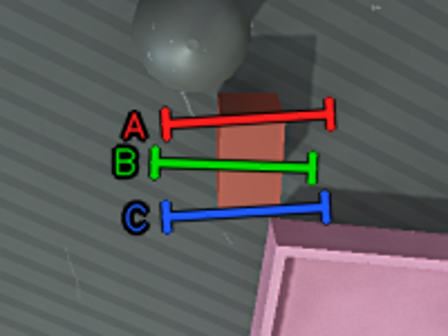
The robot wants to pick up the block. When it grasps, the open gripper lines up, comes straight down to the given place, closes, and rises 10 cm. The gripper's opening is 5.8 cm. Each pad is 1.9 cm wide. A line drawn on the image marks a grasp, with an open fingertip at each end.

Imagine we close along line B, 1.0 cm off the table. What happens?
It's held firmly, and lifts cleanly.
